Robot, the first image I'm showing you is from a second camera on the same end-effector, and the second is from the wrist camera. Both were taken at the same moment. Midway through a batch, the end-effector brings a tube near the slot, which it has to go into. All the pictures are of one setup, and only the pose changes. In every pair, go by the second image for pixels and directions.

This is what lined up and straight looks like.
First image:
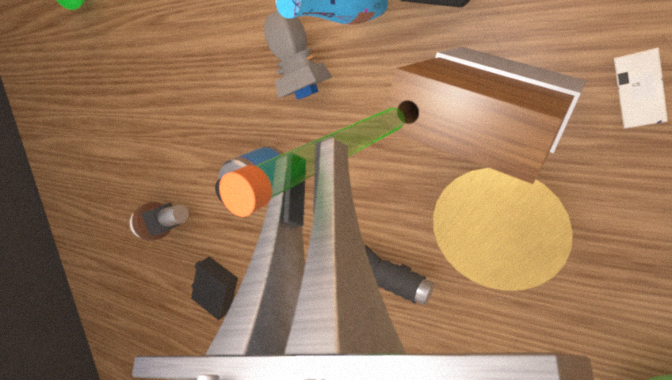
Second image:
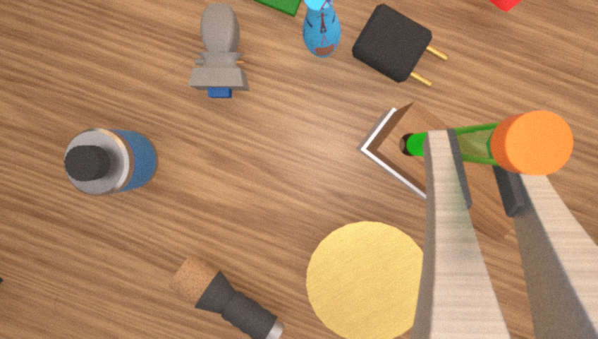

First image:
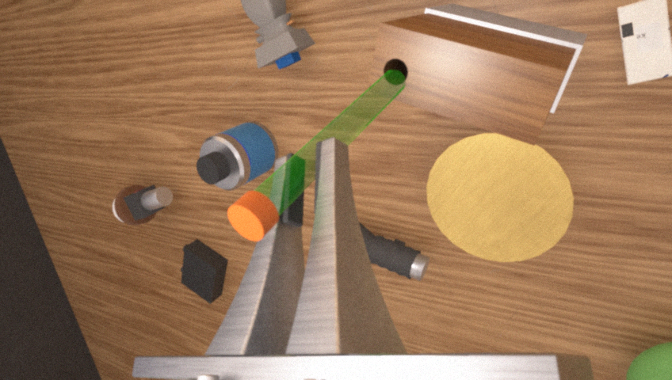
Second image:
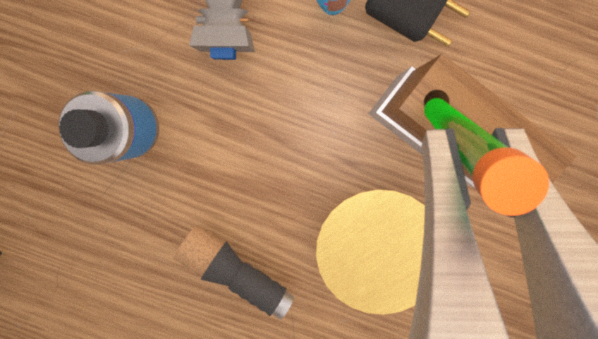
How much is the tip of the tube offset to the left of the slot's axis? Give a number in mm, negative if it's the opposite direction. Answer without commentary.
1
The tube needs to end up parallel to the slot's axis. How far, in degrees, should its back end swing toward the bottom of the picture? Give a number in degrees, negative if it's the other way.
-9.9

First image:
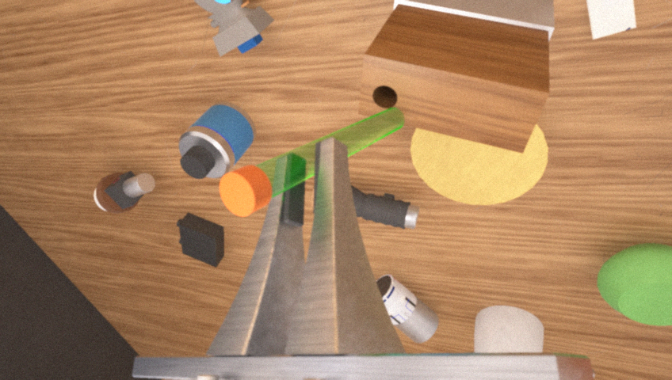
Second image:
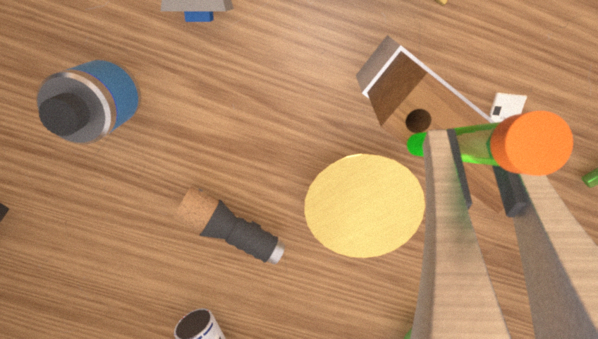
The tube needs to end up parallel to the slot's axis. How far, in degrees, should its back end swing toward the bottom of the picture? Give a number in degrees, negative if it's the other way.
21.8
